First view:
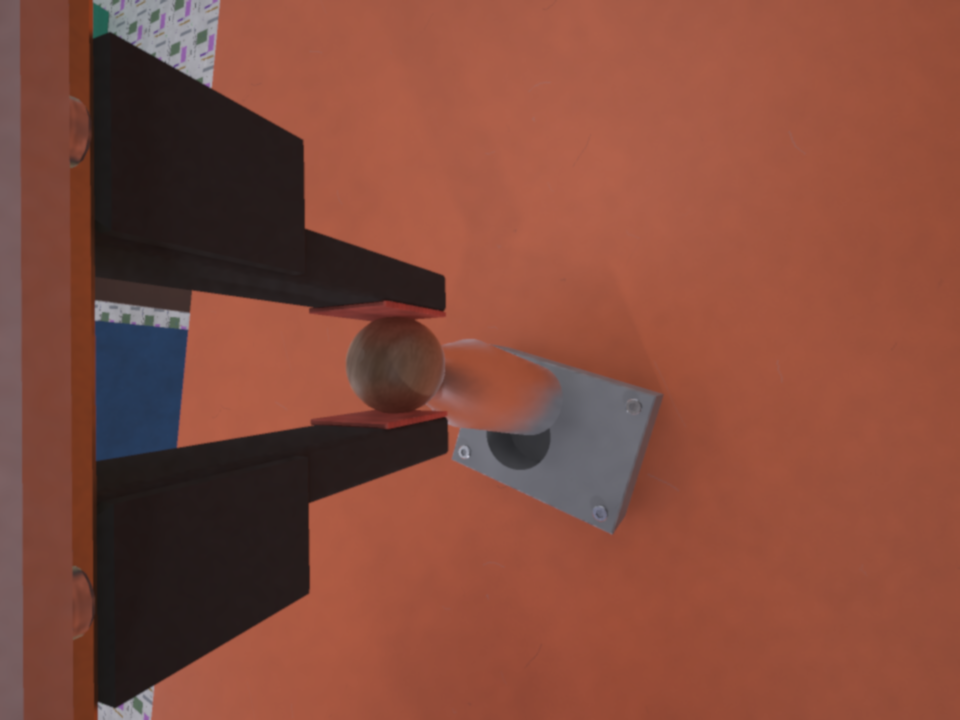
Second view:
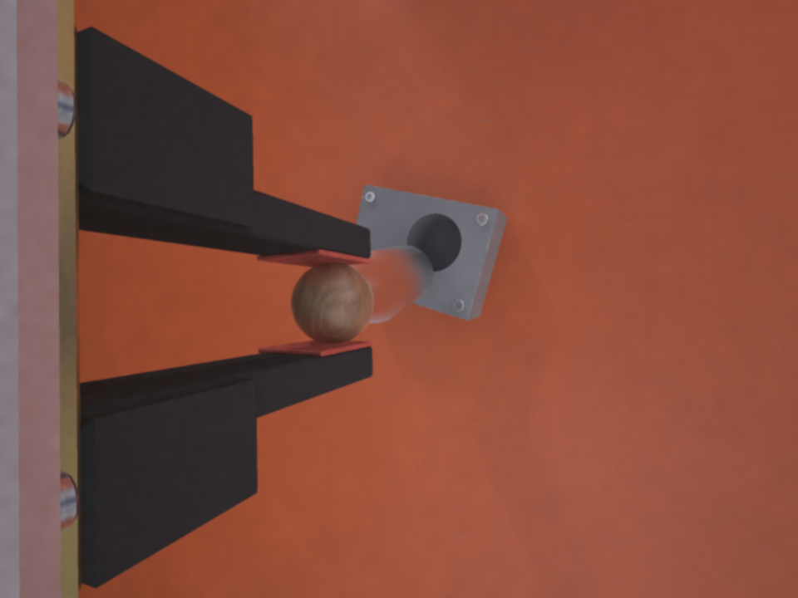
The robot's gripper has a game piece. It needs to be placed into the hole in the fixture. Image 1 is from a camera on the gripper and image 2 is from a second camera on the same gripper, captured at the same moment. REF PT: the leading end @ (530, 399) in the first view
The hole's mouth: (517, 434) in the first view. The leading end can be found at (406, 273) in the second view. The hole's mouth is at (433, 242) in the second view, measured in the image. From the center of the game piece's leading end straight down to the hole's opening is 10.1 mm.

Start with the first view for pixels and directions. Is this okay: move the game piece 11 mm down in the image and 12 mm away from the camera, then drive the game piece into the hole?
Not yet. Swing the game piece's rear end 10° down in the image and 4° toward the camera, pivoting on its leading end. Then make that move, and slide it straight in.

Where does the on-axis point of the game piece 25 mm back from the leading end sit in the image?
(492, 389)

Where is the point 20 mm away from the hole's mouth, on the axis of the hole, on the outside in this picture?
(493, 441)

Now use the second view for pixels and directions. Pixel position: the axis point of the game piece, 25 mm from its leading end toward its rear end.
(386, 281)

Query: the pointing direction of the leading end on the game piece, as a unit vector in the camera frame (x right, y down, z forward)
[0.32, -0.18, 0.93]

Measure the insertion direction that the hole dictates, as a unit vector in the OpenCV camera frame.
[0.42, -0.04, 0.91]

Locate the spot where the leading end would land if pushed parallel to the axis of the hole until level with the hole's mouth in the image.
(415, 274)

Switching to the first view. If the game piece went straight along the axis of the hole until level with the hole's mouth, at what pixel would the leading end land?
(540, 398)
